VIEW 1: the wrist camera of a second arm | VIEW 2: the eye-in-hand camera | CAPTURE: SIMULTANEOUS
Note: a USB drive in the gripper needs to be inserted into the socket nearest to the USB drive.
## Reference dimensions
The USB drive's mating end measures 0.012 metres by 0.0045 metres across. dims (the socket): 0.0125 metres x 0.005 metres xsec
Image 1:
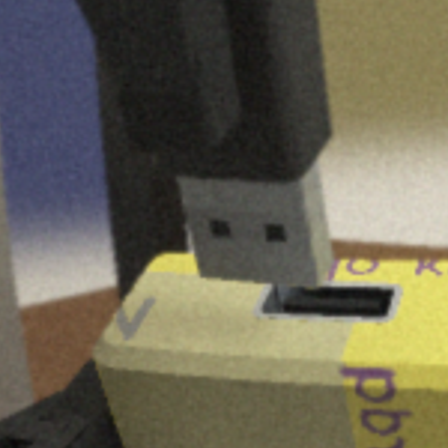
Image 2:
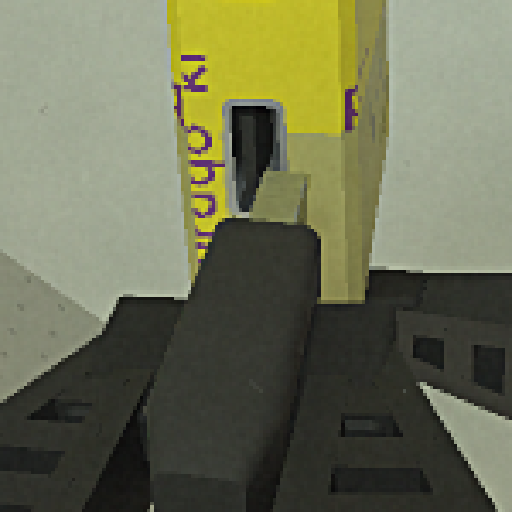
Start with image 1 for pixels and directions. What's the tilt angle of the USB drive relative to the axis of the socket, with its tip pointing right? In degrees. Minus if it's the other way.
0
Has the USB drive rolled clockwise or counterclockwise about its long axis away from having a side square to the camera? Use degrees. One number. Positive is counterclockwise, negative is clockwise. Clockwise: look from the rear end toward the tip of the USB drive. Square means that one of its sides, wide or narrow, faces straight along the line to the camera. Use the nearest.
-26
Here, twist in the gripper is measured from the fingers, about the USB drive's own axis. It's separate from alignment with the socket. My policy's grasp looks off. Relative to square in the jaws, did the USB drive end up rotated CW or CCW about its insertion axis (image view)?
CW
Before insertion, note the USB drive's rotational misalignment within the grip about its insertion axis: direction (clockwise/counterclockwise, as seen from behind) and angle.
Clockwise, 6°
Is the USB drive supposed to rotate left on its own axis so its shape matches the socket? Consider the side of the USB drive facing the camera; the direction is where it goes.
no
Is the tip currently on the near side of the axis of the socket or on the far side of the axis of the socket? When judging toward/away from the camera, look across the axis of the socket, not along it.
near side
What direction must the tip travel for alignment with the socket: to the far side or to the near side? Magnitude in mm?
2.0 mm to the far side
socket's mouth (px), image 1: (327, 301)
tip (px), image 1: (266, 271)
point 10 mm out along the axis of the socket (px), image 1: (312, 211)
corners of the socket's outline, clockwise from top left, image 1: (273, 284), (395, 288), (386, 318), (259, 313)
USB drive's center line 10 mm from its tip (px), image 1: (248, 175)
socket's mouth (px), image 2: (256, 160)
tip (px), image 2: (285, 221)
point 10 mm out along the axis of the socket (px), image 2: (240, 204)
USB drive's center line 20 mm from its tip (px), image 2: (254, 330)
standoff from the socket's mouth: 5.7 mm
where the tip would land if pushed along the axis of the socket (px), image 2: (292, 196)
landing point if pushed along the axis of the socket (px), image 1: (276, 321)
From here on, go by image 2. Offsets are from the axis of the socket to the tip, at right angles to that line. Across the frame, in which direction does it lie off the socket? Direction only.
right
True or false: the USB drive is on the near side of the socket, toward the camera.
False
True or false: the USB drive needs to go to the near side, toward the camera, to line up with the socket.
True
